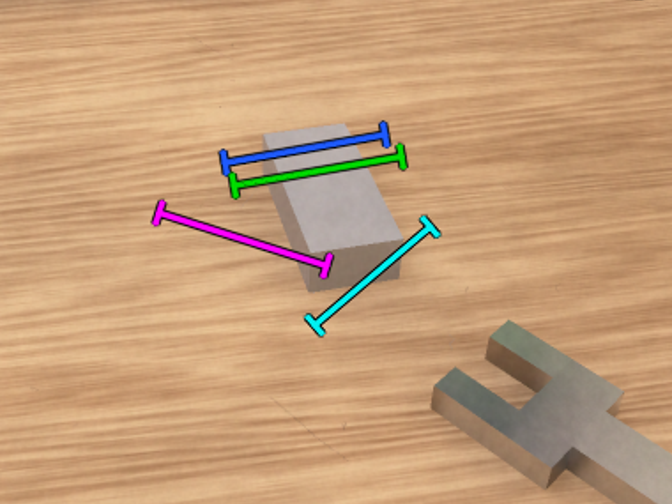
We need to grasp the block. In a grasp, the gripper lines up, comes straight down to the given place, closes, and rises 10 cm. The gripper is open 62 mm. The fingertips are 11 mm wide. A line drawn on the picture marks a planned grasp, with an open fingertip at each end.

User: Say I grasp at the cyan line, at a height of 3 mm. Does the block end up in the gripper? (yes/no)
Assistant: no
